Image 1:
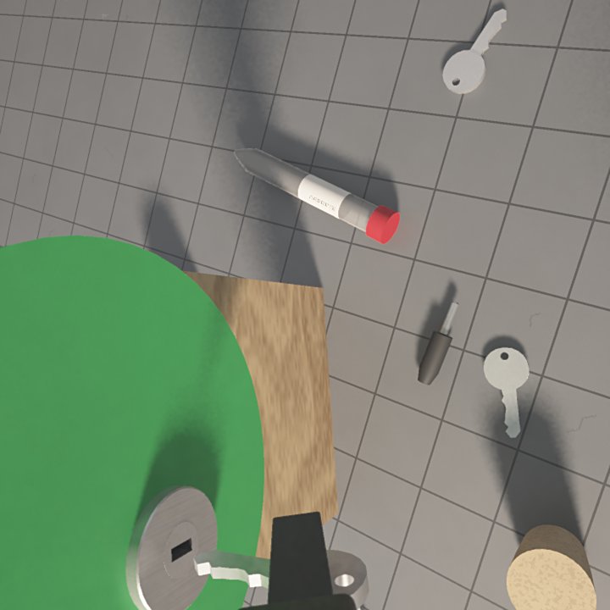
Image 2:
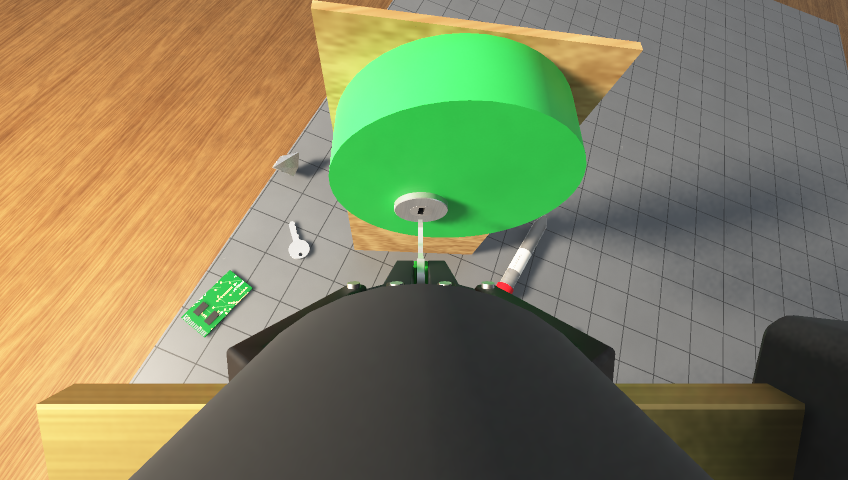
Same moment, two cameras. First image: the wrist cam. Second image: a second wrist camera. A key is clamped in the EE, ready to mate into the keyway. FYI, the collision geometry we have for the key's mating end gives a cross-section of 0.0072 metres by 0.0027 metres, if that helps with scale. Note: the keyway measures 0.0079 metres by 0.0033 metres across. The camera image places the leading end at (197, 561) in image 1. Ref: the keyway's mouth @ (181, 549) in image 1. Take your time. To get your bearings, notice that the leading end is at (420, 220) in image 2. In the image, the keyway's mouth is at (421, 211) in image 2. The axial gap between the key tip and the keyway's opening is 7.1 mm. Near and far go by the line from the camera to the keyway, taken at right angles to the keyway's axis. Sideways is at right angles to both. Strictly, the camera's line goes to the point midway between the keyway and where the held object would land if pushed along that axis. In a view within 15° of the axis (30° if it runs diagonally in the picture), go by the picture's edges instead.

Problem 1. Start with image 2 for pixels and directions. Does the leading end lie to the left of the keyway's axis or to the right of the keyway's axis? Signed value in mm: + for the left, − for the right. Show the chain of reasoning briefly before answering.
Leading end at (420, 220), keyway at (421, 211)
Gap along the axis ≈ 7.1 mm
Pushed straight in, it lands at (420, 208)
Its miss has a component of 0.9 px to the left
Scale that way ≈ 1.77 px/mm
Offset = 0.9 / 1.77 = 0.5 mm
Final answer: 0.5
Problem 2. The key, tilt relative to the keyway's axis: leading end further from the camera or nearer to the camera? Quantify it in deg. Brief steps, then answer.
If it were straight, the key would be seen about 65° from end-on
It's seen about 63° from end-on
Its rear end leans 65 - 63 = 2° nearer to the camera, so its leading end points further from the camera
Final answer: 2° further
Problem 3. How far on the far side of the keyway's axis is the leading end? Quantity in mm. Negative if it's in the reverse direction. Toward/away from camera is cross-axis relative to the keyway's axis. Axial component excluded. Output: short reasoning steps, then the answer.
Image 2: leading end at (420, 220), keyway at (421, 211)
Image 1: leading end at (197, 561), keyway at (181, 549)
Let g be the gap along the axis, d the offset away from image 2's camera, and s the offset to the right in image 2
s ≈ -0.5 mm
In image 2 it looks 5.1 mm out along the axis: 0.89 g + 0.45 d = 5.1
In image 1 it looks 1.9 mm across the axis (down is positive): -0.55 d - 0.83 s = 1.9
Solving: g = 7.1 mm, d = -2.7 mm
Final answer: -2.7
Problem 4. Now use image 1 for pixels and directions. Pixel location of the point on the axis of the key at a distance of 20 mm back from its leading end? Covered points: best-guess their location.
(265, 573)
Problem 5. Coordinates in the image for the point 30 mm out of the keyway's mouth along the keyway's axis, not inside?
(283, 566)
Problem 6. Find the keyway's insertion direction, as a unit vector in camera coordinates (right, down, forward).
[-0.89, 0.09, 0.46]
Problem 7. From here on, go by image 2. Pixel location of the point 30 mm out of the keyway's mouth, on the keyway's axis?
(421, 261)
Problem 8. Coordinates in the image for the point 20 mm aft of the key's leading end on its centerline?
(420, 254)
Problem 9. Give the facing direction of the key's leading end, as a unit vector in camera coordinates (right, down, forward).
[-0.01, -0.92, 0.39]
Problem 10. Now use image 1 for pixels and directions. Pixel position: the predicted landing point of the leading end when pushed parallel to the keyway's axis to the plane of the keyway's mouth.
(174, 557)
